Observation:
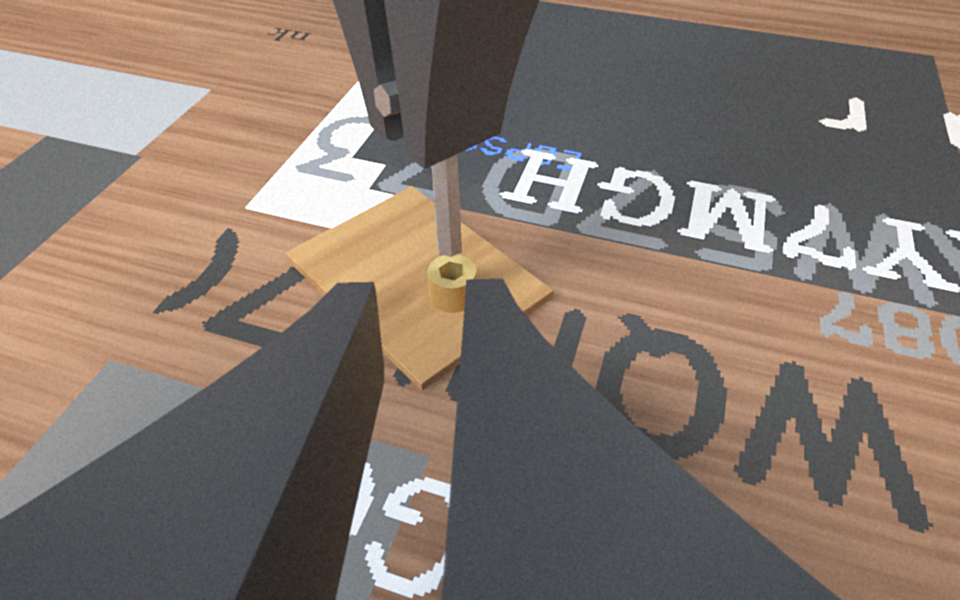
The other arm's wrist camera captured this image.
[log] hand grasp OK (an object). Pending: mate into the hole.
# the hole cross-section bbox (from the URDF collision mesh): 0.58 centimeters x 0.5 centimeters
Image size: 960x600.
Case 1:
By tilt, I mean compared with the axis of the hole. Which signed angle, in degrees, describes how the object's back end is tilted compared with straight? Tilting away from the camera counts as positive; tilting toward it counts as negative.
+12°
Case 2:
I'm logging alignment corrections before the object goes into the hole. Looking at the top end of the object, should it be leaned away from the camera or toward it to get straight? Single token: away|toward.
toward
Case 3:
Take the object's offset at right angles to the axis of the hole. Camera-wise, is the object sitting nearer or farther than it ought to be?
farther
